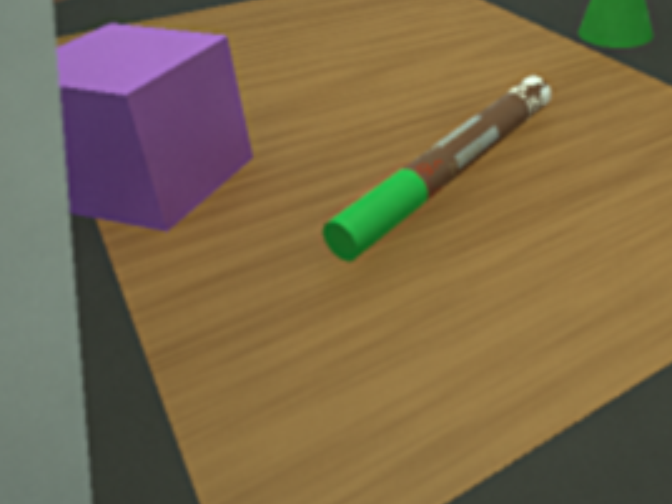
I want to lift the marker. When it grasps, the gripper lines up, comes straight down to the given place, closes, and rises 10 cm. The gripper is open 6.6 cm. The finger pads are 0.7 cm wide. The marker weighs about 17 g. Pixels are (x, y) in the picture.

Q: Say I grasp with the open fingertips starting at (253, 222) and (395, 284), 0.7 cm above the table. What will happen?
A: The fingers miss it, and close on air.
